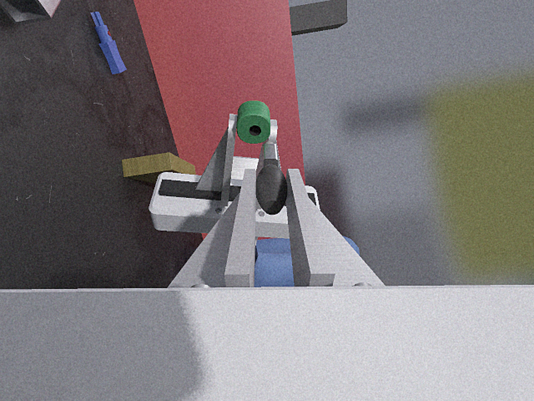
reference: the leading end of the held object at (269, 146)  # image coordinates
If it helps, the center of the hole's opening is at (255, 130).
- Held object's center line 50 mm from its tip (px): (271, 192)
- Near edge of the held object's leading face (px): (269, 141)
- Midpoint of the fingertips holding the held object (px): (270, 180)
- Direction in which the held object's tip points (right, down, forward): [-0.02, -0.57, 0.82]
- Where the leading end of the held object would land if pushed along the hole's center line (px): (268, 141)
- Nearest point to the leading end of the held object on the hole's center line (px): (255, 135)
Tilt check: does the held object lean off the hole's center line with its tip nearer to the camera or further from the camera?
Further
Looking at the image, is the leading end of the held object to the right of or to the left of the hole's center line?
Right
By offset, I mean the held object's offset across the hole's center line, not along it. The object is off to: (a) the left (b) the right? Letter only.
b
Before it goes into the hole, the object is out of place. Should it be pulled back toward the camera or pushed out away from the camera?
Pulled back
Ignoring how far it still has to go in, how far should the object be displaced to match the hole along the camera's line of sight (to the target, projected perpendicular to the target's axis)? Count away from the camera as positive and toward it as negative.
-7.6 mm
